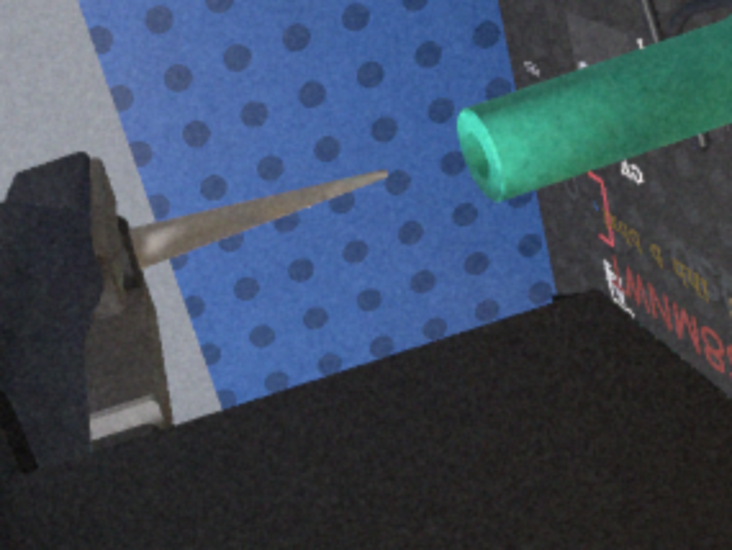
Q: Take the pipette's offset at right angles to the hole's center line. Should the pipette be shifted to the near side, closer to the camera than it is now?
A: Yes
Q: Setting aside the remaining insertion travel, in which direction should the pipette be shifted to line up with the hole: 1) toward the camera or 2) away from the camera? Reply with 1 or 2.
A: 1
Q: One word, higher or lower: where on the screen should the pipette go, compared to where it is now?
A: lower
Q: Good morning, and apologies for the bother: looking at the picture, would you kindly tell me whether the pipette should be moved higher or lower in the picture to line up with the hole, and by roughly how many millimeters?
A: Lower, by 1.9 mm
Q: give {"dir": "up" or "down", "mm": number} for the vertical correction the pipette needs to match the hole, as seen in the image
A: {"dir": "down", "mm": 1.9}
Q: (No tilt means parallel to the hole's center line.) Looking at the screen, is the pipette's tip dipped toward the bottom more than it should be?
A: Yes
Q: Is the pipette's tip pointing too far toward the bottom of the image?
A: Yes
